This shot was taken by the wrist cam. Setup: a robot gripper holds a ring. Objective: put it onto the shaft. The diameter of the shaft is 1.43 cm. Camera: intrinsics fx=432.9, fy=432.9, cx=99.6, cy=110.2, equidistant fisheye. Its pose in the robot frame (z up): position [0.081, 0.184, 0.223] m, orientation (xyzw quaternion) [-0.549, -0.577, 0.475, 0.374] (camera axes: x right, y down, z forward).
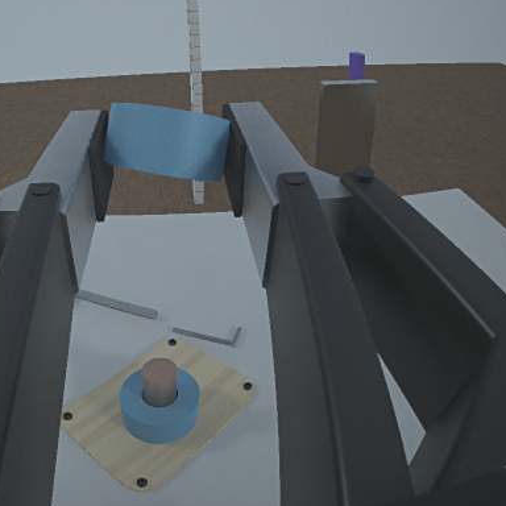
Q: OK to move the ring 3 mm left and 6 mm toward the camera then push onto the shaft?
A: No. That move goes the wrong way. Tilt the ring's back end 12° left and 21° toward the camera, pivoting on its bottom. Move the ring 3 mm left and 6 mm away from the camera. Then push it straight on.

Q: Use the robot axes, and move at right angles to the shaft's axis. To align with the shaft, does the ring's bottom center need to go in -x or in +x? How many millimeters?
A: -x, 6 mm

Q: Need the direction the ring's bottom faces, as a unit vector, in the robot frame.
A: [0.35, -0.21, -0.91]

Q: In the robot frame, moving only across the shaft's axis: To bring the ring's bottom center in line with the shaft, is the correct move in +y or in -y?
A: -y

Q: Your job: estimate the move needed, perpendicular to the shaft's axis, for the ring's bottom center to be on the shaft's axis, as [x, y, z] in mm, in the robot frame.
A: [-5.8, -2.7, 0.0]
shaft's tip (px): (159, 369)
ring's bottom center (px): (161, 171)
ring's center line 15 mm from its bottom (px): (170, 119)
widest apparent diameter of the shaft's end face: 35 px
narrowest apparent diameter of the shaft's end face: 25 px
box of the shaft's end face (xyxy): [141, 357, 177, 383]
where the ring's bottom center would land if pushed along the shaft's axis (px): (166, 380)
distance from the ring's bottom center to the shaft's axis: 6 mm
